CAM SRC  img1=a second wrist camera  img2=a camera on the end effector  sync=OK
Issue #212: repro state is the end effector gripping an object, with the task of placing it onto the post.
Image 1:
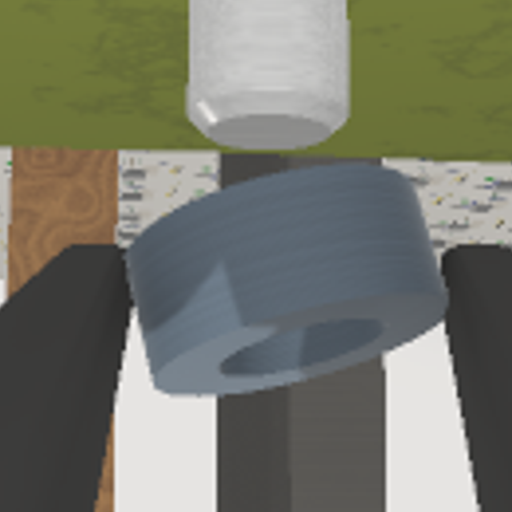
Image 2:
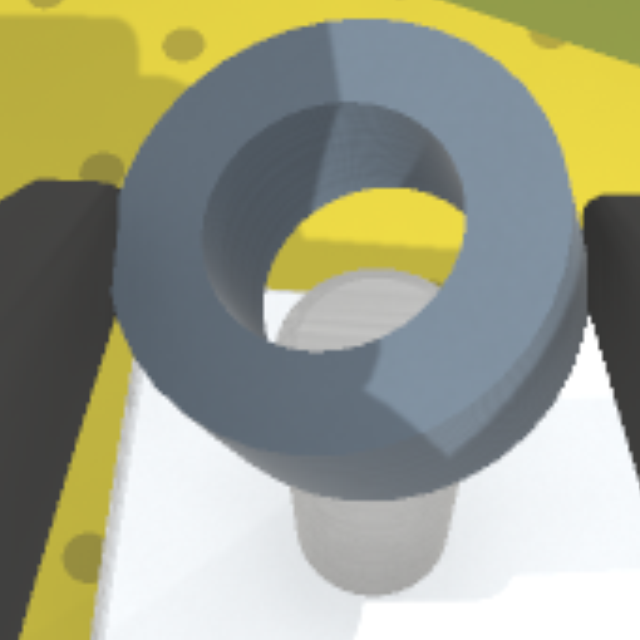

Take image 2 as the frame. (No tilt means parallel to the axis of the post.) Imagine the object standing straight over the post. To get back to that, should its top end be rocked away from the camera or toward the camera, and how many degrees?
Away from the camera, 6.0 degrees.

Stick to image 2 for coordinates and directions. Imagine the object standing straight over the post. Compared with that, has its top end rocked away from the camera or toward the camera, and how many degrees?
Toward the camera, 6.0 degrees.

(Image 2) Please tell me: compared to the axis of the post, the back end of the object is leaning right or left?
left

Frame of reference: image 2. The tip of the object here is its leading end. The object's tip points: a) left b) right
b
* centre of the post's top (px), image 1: (268, 133)
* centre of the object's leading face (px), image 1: (270, 226)
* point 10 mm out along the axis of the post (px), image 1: (268, 222)
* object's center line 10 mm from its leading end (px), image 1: (293, 314)
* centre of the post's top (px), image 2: (378, 350)
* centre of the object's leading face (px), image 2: (378, 295)
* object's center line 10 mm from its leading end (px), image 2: (345, 244)
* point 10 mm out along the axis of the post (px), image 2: (380, 296)
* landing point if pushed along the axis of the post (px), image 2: (376, 352)
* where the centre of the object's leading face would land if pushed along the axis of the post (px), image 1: (270, 132)

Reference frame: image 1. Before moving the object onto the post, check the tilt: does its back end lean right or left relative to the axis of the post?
right
